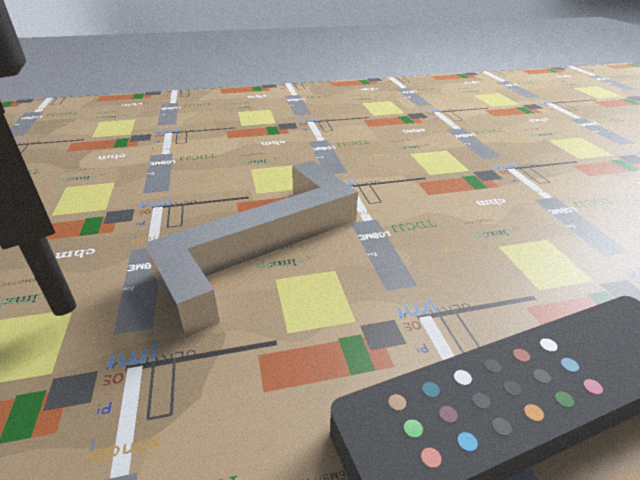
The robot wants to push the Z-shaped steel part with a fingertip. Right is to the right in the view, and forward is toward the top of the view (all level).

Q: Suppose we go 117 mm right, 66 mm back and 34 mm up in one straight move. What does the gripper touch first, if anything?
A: Nothing
